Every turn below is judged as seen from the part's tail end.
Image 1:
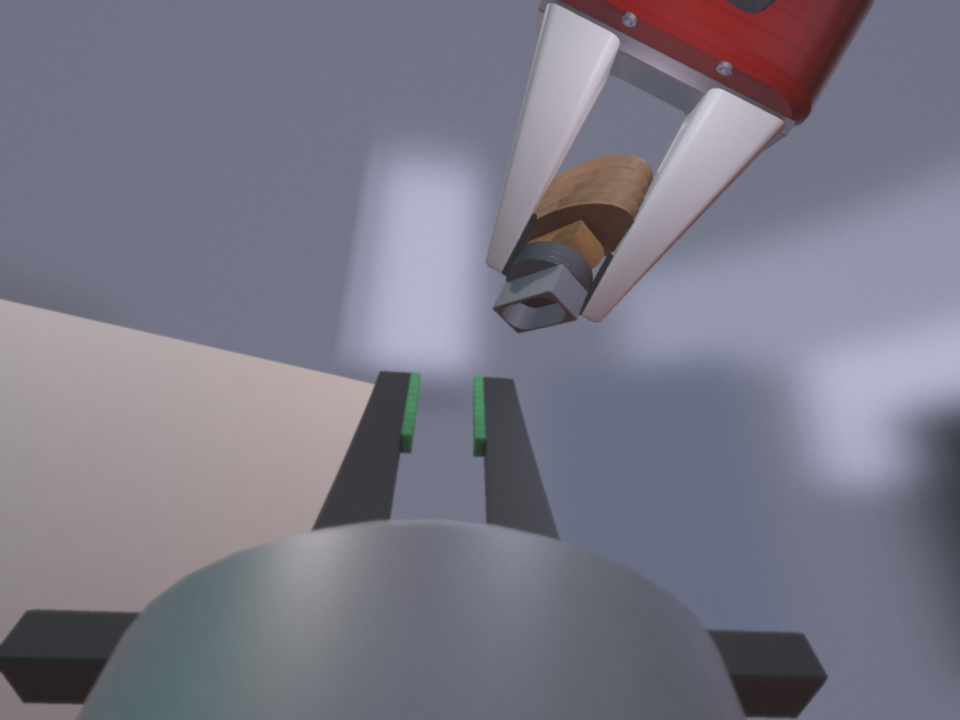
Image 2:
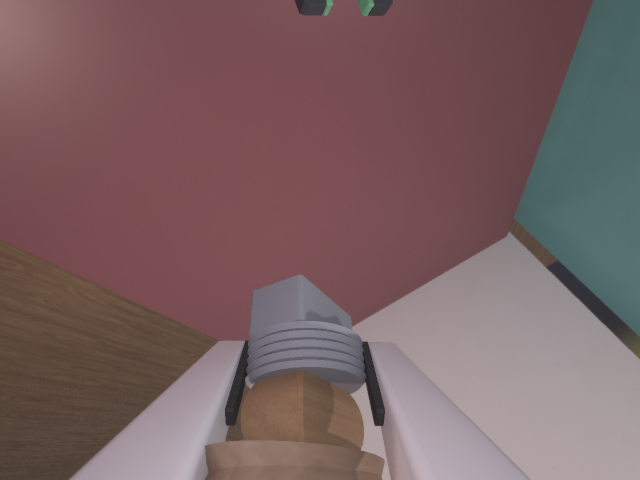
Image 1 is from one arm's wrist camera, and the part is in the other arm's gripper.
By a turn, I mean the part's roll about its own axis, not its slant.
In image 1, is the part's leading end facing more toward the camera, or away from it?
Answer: toward
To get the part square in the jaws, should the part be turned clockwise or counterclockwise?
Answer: clockwise
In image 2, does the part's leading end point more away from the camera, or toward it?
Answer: away
